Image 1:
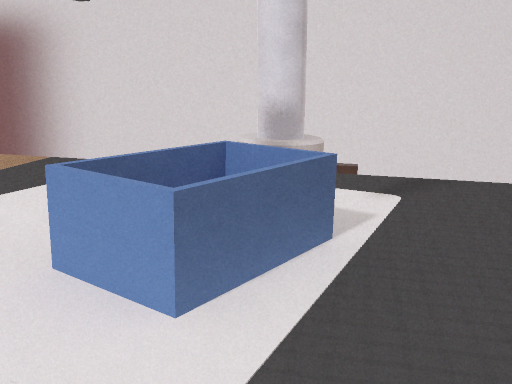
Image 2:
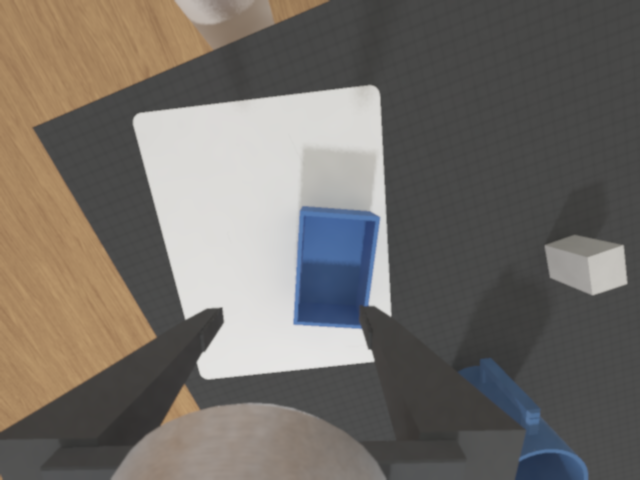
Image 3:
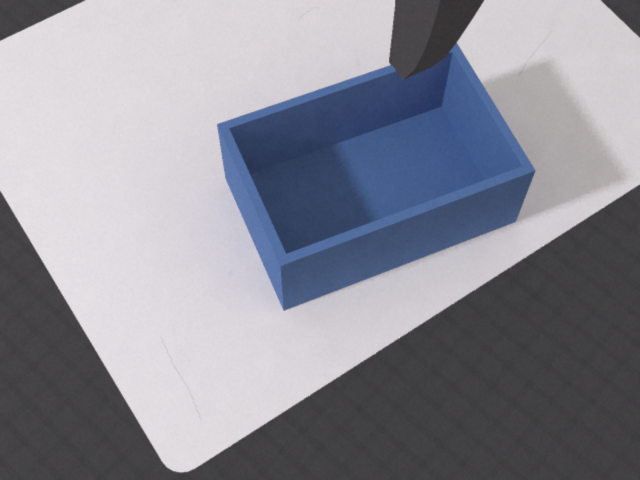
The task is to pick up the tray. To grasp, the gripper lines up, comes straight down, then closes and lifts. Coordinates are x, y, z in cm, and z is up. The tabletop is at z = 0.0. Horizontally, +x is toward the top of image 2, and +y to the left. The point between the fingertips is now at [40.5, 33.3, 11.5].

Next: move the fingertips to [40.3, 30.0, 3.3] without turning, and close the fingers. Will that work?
Yes

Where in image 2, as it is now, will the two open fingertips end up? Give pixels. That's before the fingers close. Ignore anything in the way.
[288, 271] and [378, 270]
